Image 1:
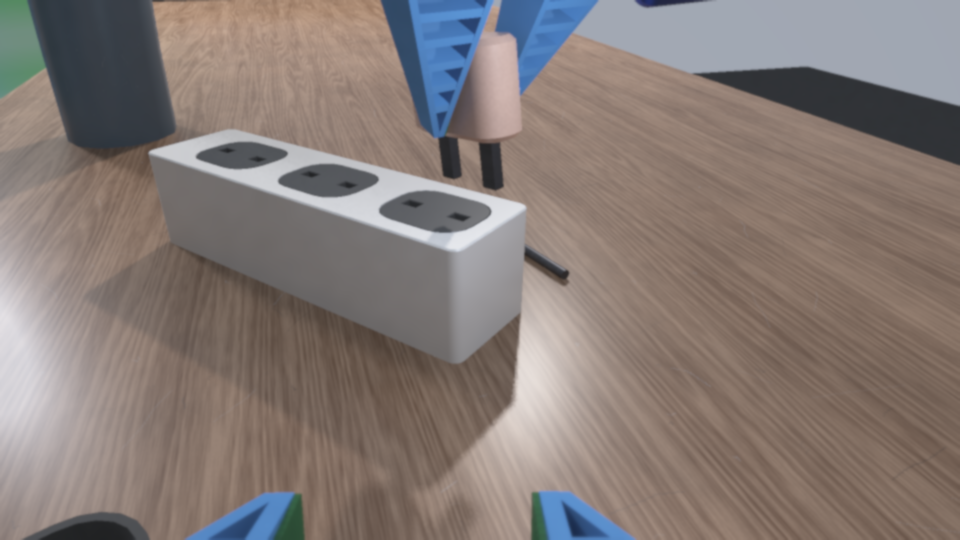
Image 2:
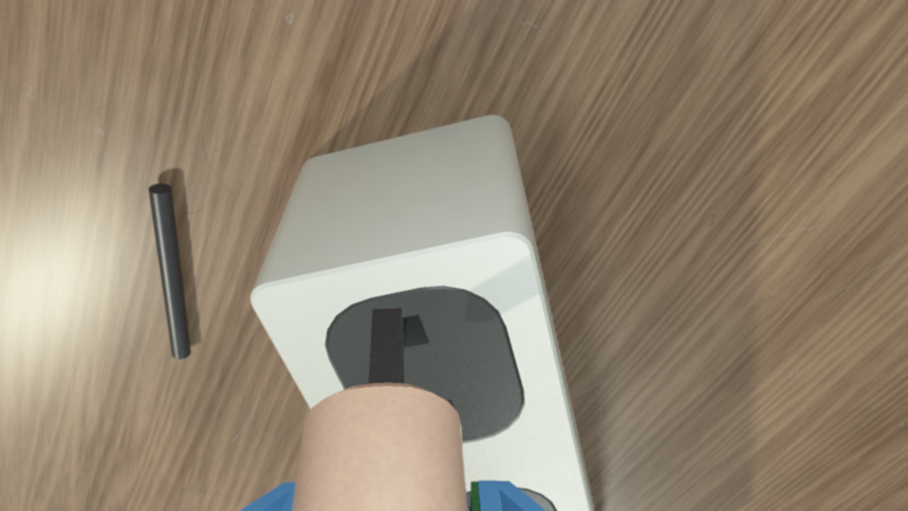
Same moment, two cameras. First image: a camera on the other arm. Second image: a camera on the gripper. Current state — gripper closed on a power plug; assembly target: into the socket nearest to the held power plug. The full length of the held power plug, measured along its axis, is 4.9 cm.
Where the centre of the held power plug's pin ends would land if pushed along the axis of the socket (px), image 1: (472, 219)
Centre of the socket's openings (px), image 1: (435, 209)
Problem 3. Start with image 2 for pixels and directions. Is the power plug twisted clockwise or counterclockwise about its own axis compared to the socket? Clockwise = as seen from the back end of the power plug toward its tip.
Clockwise
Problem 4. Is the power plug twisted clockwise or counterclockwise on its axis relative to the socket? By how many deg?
Clockwise, 14 deg
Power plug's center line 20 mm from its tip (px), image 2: (391, 494)
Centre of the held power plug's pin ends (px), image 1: (472, 182)
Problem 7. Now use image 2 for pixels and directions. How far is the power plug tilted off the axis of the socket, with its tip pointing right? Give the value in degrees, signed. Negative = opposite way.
-3
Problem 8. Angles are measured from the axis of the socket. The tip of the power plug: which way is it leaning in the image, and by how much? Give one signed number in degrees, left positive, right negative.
3°
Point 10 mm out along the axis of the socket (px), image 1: (434, 184)
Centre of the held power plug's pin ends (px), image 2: (393, 371)
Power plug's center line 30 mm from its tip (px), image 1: (463, 96)
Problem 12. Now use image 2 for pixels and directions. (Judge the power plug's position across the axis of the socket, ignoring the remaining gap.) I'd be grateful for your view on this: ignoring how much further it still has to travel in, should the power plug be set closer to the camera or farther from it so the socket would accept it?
farther
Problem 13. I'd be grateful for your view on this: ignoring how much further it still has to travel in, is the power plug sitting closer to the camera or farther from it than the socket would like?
closer
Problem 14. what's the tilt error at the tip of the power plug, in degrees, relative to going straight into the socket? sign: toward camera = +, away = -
+6°
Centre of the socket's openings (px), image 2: (428, 376)
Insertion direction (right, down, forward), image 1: [-0.01, 0.88, 0.48]
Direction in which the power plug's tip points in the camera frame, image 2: [-0.06, -0.66, 0.75]
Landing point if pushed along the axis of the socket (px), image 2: (399, 309)
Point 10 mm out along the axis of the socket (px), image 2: (427, 418)
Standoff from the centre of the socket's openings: 14.5 mm
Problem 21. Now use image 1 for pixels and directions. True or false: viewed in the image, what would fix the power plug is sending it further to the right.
False
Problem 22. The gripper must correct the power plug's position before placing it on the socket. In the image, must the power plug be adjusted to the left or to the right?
To the left
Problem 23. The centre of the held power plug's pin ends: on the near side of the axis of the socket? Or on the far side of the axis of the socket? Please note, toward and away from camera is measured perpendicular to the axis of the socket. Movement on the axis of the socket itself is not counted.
Near side
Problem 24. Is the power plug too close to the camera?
Yes.
